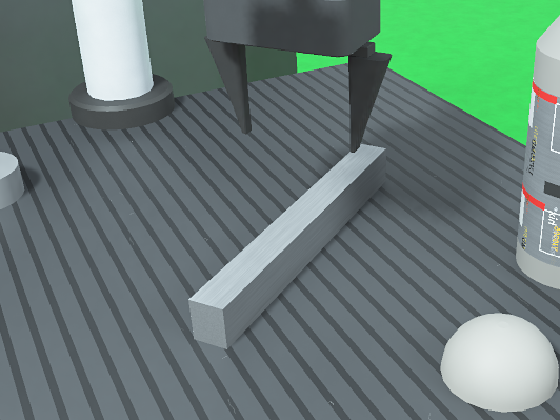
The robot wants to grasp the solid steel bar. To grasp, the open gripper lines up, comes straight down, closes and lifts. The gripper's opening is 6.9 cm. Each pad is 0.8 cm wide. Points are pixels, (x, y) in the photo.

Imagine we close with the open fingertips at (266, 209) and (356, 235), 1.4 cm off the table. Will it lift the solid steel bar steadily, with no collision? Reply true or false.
true
